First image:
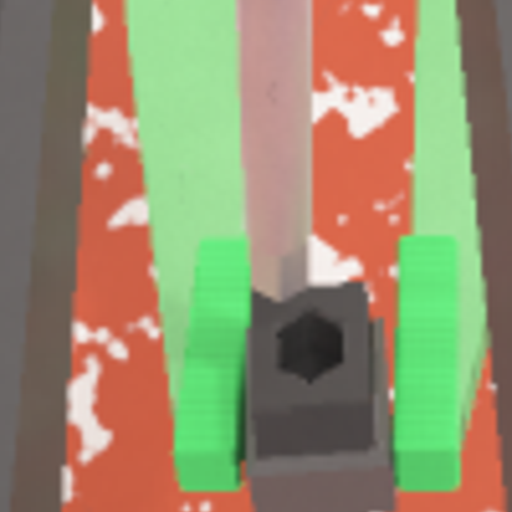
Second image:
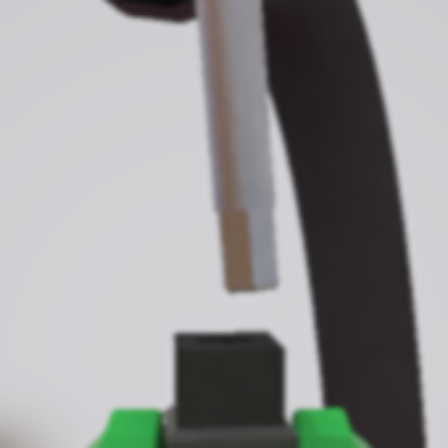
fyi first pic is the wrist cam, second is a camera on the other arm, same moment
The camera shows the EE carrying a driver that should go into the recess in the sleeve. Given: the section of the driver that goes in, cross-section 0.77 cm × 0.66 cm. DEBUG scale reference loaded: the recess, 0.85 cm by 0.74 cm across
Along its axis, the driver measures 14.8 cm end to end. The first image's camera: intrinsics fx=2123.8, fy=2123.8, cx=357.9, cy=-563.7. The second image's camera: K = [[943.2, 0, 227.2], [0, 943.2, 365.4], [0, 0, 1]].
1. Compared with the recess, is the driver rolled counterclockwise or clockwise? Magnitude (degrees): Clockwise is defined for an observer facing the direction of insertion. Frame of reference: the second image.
0°

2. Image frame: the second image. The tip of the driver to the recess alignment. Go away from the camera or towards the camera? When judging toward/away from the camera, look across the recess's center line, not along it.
Away

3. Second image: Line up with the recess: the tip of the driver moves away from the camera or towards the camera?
Away

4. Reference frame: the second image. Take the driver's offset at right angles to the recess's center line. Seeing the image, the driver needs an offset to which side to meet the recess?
The left

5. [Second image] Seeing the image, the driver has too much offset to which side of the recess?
The right

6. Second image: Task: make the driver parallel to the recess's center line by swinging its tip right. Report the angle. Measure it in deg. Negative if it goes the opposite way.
-4

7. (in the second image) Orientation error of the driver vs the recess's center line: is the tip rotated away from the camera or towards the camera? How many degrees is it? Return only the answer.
0°
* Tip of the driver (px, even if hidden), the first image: (279, 273)
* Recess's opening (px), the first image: (309, 344)
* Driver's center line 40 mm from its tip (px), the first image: (275, 58)
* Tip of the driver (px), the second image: (251, 290)
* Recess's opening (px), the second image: (226, 338)
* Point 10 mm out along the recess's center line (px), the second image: (225, 261)
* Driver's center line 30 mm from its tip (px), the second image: (231, 40)
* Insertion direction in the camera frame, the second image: [0.01, 0.99, 0.17]
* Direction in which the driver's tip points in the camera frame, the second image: [0.08, 0.98, 0.17]
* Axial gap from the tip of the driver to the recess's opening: 6.7 mm
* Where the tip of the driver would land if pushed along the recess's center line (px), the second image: (251, 343)
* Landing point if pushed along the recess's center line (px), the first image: (284, 305)
